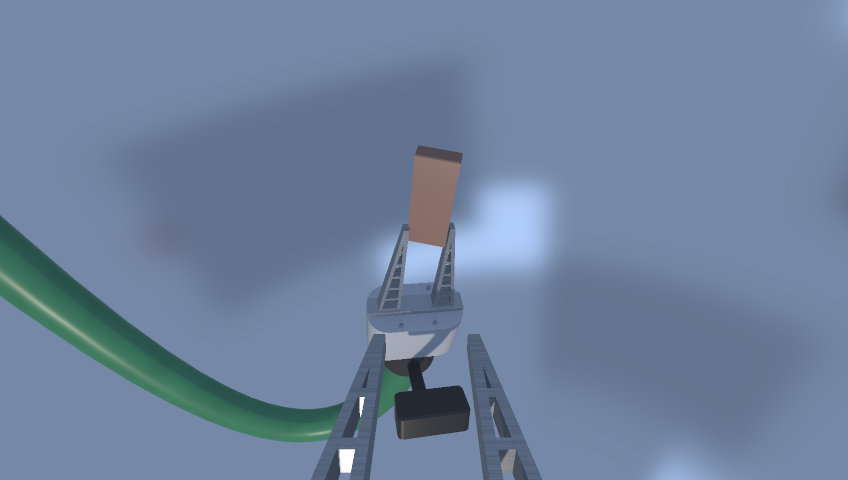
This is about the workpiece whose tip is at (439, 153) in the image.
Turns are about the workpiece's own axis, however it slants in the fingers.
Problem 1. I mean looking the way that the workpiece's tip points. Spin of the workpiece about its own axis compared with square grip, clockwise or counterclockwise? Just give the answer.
counterclockwise
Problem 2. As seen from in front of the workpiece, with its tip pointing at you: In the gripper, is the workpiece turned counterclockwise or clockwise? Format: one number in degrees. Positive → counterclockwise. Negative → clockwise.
-19
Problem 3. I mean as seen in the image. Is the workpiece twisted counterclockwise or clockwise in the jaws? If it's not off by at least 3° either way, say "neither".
clockwise
